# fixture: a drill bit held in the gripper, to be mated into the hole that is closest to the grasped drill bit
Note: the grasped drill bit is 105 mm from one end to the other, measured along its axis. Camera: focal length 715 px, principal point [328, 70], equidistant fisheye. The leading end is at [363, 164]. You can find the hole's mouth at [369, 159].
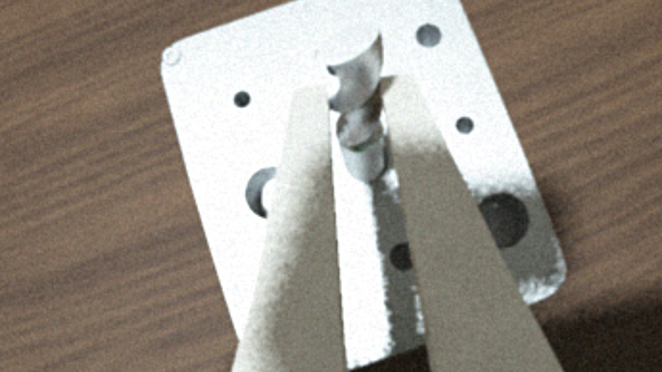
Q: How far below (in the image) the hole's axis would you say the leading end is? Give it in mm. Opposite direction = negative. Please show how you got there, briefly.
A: Leading end at [363, 164], hole at [369, 159]
Gap along the axis ≈ 11.7 mm
Pushed straight in, it lands at [364, 170]
Its miss has a component of 11.2 px down in the image
Scale that way ≈ 3.07 px/mm
Offset = 11.2 / 3.07 = 3.6 mm
Final answer: 3.6
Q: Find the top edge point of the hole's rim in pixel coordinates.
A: [368, 139]
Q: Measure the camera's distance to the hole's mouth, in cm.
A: 22.9 cm
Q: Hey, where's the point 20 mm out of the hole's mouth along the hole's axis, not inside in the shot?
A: [367, 146]
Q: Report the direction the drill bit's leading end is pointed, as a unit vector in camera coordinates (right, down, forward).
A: [0.07, 0.31, 0.95]
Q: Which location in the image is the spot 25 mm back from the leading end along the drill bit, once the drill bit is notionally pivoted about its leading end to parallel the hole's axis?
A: [361, 146]
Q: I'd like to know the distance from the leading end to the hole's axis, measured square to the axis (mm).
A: 3.9
